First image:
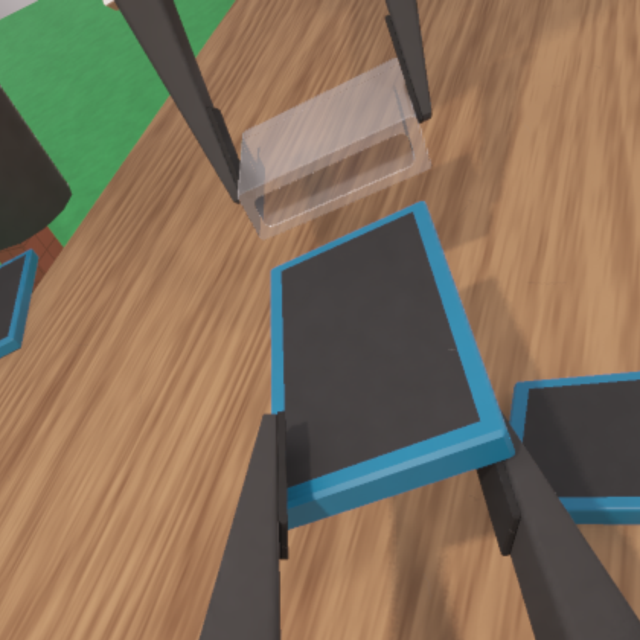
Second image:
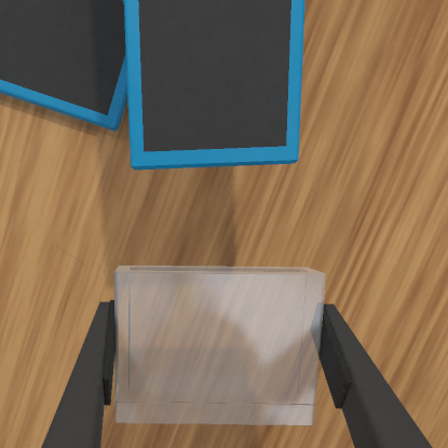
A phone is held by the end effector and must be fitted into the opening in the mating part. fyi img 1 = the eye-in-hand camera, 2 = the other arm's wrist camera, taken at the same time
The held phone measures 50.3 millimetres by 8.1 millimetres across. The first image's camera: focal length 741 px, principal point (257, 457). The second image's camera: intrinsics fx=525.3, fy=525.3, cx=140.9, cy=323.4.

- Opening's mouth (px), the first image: (332, 182)
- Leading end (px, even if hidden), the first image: (349, 245)
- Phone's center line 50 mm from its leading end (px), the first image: (364, 337)
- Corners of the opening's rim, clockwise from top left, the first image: (252, 200), (406, 131), (417, 163), (267, 228)
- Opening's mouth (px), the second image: (216, 269)
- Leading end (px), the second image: (213, 166)
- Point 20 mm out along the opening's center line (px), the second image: (218, 202)
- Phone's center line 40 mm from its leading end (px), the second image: (213, 20)
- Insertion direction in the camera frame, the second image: [-0.01, 0.98, 0.21]
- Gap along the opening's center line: 31 mm
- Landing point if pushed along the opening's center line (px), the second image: (209, 267)
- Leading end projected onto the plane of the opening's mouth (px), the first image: (343, 194)
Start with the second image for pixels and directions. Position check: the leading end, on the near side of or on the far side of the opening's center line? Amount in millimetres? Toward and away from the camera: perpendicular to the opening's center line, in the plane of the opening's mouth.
Far side, 5 mm
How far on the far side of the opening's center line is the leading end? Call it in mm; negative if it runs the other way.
5
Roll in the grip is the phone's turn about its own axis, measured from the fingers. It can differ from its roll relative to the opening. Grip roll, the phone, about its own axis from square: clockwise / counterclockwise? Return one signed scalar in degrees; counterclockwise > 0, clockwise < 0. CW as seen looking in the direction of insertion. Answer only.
25
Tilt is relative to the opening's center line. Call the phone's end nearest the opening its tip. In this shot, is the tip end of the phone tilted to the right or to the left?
It's tilted to the right.
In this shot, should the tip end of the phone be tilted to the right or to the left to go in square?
It should be tilted to the left.
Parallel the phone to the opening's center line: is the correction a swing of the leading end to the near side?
Yes
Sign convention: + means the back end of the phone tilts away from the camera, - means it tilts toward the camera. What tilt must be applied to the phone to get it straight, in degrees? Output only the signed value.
+4
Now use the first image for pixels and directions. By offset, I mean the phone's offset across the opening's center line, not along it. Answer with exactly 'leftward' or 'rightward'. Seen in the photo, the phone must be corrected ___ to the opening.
leftward
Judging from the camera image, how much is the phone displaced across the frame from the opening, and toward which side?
3 mm toward the right
